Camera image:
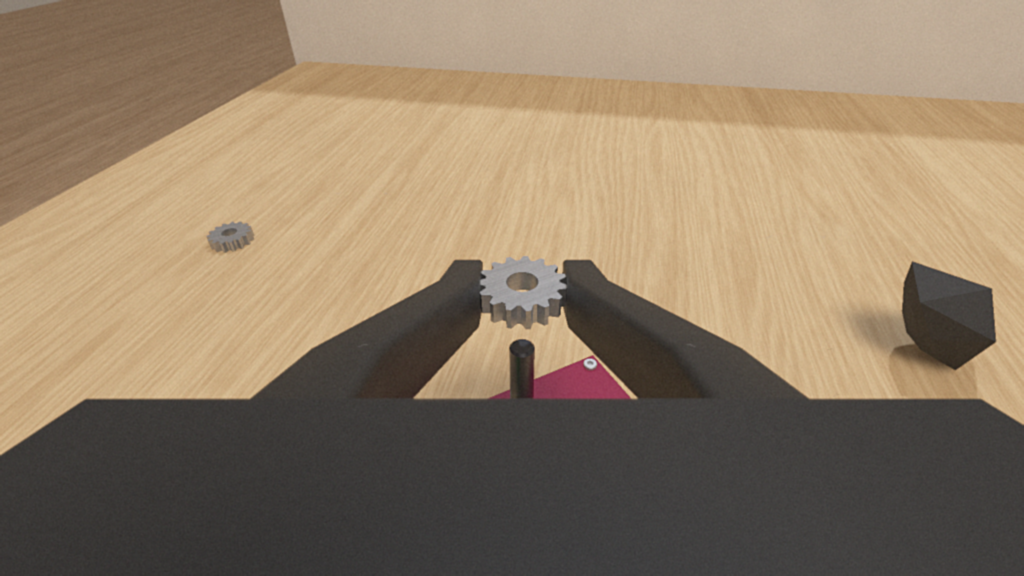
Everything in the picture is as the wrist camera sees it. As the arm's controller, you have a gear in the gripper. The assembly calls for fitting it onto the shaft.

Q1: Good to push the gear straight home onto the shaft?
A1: Yes. It's lined up and straight, so push it straight on.
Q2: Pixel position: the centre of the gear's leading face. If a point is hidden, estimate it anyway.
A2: (522, 299)
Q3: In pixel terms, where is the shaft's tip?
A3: (522, 346)
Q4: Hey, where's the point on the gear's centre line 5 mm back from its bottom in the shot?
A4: (522, 287)
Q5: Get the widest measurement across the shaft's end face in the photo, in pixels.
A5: 21 px
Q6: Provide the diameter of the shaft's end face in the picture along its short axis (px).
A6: 15 px
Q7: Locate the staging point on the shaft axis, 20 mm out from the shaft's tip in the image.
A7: (522, 299)
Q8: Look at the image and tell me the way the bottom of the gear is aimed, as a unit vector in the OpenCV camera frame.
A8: [0.01, 0.79, 0.61]
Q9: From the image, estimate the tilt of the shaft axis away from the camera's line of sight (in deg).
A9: 45 degrees
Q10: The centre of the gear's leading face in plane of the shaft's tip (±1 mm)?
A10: no
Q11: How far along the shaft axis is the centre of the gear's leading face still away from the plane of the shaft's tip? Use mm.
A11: 20.1 mm
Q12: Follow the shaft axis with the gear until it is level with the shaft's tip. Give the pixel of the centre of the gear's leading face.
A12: (522, 346)
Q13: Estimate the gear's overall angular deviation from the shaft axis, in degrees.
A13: 0 degrees
